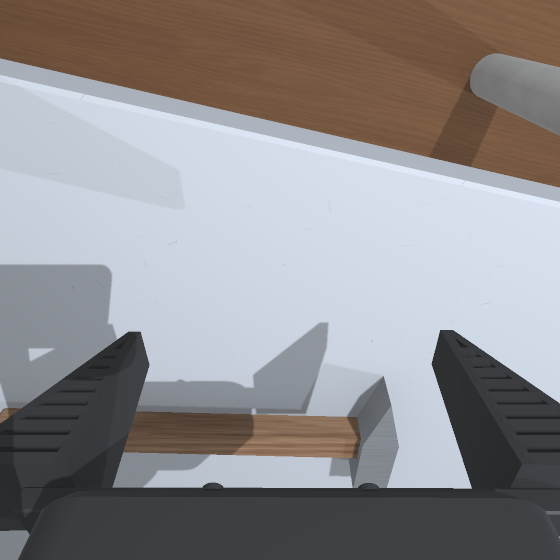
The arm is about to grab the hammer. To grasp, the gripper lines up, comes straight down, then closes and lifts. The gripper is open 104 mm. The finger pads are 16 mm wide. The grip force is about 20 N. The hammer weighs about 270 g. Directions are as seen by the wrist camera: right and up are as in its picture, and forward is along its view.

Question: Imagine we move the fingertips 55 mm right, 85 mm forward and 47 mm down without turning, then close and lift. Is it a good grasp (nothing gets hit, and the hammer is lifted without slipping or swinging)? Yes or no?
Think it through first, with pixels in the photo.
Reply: Open fingertips: (291, 406) and (476, 406)
Their height above the table: 14 mm
Way in: clear.
The fingers overlap it by 8 mm from their tips.
Width at the pads: 10 mm
Once gripped, the pads press on it about 15° from head-on.
Weight: about 270 g
Center of mass: (344, 442), 43 mm horizontally from the middle of where it's gripped
The pads can hold that.
Answer: Yes
